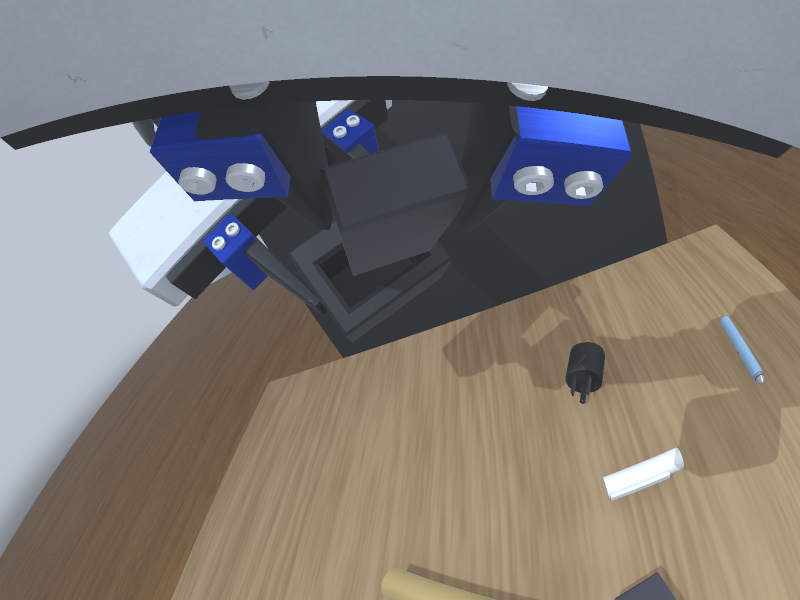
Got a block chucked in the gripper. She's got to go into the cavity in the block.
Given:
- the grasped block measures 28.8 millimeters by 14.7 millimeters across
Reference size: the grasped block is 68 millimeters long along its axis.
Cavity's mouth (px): [371, 258]
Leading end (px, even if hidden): [385, 244]
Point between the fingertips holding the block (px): [393, 211]
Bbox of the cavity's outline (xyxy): [318, 212, 425, 307]
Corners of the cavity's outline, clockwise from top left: [318, 264], [392, 212], [425, 253], [350, 307]
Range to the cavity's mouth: 15.8 cm
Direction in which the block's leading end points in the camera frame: [-0.07, 0.07, 1.00]
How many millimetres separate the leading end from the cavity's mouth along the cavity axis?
Hard to tell when looking along the axis: probably 0 to 15 mm. A look from the side would settle it.
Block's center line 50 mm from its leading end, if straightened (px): [385, 187]
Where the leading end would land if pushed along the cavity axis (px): [385, 249]
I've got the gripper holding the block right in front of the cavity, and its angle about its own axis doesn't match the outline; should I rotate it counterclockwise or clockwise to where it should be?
Rotate it 18° counterclockwise.
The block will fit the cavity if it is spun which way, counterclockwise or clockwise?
counterclockwise
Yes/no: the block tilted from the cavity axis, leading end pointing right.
No
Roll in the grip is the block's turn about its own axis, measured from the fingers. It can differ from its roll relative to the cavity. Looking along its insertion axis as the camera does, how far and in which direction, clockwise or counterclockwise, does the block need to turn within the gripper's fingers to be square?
It needs to turn 20° clockwise in the fingers.
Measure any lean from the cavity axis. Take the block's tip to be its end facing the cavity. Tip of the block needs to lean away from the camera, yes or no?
No
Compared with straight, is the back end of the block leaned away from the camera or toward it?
Toward the camera
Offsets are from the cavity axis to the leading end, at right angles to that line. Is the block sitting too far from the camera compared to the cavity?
Yes
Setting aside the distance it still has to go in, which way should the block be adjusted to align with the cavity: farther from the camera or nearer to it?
Nearer
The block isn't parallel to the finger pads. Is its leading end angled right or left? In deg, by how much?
Left, 4 degrees
